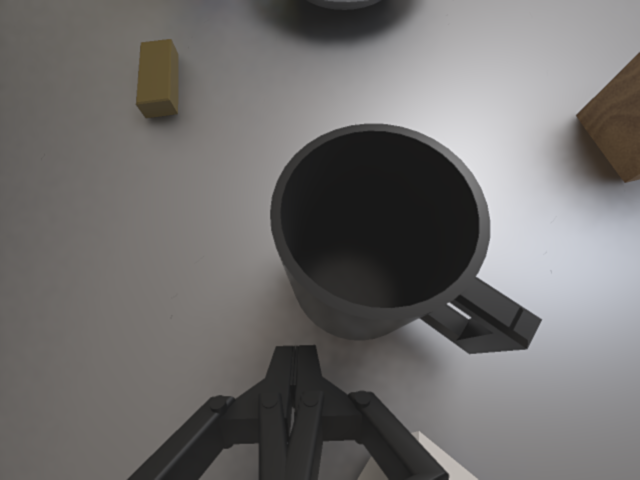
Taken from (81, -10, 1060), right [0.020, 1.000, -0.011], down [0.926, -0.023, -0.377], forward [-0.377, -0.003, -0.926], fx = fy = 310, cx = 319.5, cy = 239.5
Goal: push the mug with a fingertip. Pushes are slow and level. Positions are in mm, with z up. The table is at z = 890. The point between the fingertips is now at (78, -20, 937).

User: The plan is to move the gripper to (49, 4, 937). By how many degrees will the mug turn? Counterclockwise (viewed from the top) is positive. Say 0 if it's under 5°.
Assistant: 0

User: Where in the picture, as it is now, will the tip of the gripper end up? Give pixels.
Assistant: (357, 278)

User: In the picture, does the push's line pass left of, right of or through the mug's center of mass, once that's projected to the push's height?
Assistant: Through it

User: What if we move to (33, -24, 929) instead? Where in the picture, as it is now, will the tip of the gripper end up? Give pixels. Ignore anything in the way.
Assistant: (290, 250)
